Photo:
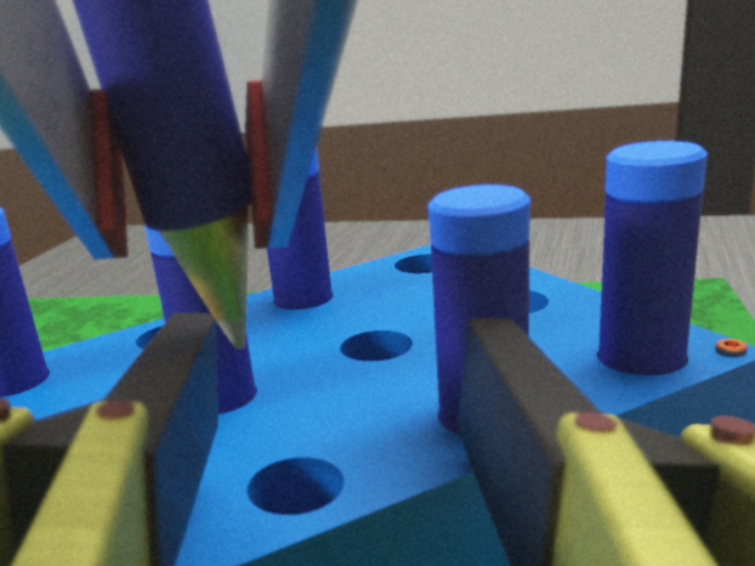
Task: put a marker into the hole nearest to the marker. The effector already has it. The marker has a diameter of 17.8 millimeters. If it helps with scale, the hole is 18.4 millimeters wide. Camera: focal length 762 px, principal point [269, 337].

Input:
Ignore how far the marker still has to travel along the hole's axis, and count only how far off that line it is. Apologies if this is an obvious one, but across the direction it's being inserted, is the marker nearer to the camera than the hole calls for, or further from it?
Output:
nearer
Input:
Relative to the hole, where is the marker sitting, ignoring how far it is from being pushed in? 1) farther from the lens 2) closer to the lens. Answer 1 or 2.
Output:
2
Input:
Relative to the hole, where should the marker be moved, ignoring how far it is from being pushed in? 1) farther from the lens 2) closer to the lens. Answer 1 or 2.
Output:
1
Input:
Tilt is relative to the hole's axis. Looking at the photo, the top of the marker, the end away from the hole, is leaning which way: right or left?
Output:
left
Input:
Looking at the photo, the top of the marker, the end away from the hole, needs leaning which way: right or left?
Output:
right
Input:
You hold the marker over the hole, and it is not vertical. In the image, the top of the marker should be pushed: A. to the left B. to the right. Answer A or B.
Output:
B
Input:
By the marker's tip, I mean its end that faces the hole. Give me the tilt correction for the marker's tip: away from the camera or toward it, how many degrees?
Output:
Toward the camera, 3°
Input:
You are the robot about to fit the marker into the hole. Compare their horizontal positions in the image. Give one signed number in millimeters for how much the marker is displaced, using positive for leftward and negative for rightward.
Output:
+5.9 mm
